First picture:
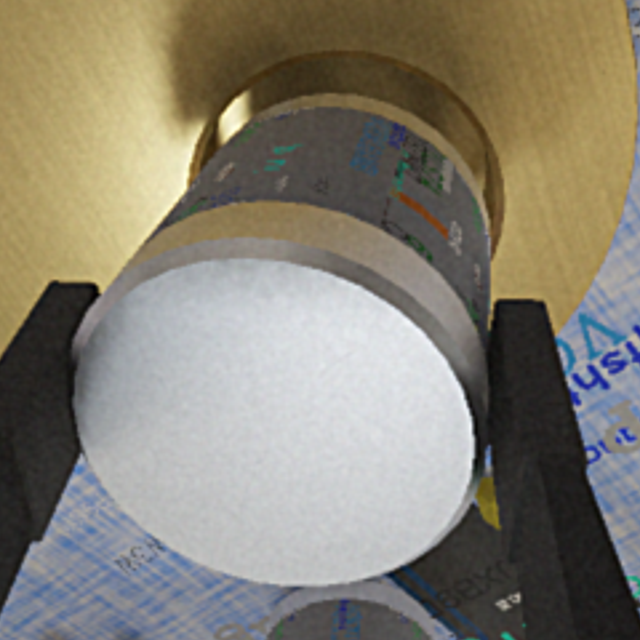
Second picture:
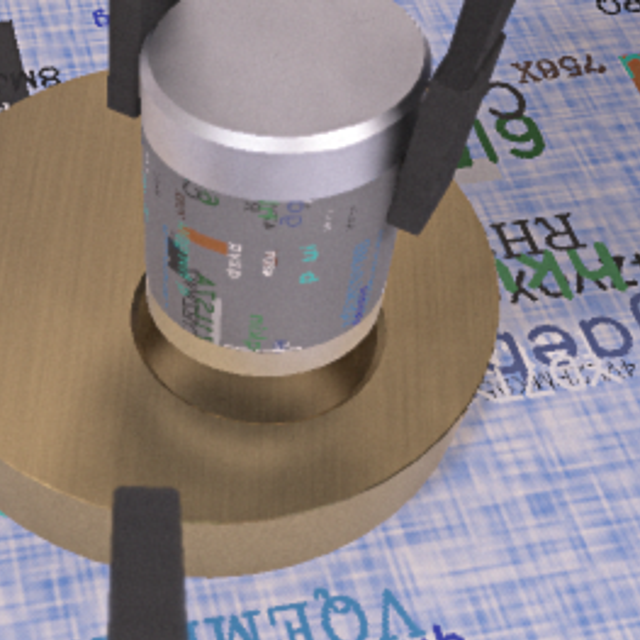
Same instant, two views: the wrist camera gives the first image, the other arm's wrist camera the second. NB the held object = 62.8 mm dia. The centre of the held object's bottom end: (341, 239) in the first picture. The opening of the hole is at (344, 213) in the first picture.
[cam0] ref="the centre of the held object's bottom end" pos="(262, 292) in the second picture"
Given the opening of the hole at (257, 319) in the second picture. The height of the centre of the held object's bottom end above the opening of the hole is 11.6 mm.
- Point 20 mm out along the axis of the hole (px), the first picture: (340, 254)
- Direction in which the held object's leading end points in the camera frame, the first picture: [0.13, -0.53, 0.84]
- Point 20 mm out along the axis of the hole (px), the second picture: (268, 269)
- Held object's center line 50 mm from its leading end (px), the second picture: (276, 133)
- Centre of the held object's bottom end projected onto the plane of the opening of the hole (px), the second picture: (256, 320)
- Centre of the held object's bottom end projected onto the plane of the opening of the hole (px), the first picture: (344, 216)

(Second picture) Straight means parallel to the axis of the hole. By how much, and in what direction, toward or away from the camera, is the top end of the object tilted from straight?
3.2° away from the camera

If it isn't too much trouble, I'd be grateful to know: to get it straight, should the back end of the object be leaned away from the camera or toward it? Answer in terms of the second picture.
Toward

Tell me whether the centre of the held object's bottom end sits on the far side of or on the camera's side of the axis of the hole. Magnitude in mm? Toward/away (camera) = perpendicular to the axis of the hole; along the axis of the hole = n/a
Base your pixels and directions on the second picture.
Camera's side, 0.6 mm

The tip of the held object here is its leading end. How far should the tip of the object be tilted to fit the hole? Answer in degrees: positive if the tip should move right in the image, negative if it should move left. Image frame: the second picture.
-4.8°

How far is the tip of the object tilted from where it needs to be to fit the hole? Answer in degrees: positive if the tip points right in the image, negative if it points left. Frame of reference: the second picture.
+4.8°
